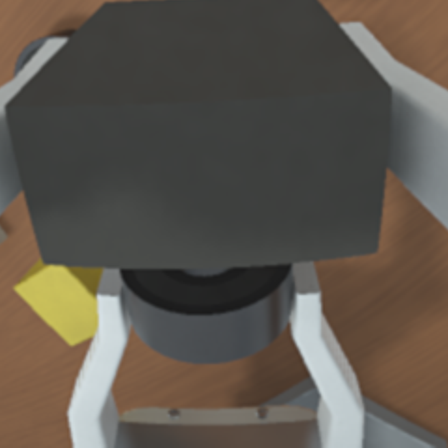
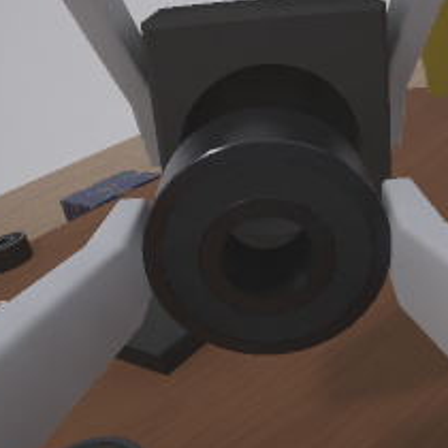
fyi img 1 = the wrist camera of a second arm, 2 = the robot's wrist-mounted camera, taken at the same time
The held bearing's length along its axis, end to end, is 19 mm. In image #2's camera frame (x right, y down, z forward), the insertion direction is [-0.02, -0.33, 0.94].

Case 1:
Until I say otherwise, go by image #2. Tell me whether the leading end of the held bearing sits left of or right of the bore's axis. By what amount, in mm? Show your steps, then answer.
Leading end at (265, 212), bore at (271, 153)
Gap along the axis ≈ 26.4 mm
Pushed straight in, it lands at (263, 165)
Its miss has a component of 8.2 px left
Scale that way ≈ 4.14 px/mm
Offset = 8.2 / 4.14 = 2.0 mm
So: 2.0 mm left

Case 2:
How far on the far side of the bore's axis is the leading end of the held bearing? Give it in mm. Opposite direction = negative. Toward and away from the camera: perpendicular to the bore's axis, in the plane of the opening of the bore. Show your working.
Image #2: leading end at (265, 212), bore at (271, 153)
Image #1: leading end at (205, 254), bore at (206, 172)
Let g be the gap along the axis, d the offset away from image #2's camera, and s the offset to the right in image #2
s ≈ -2.0 mm
In image #2 it looks 11.7 mm out along the axis: 0.35 g + 0.94 d + 0.02 s = 11.7
In image #1 it looks 21.2 mm out along the axis: 0.86 g - 0.51 d + 0.02 s = 21.2
Solving: g = 26.3 mm, d = 2.7 mm
So: 2.7
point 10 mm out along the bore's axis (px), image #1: (209, 208)
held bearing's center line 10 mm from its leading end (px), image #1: (208, 282)
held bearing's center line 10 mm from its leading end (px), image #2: (266, 236)
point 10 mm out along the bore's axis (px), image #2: (272, 169)
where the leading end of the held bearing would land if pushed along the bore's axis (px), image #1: (197, 166)
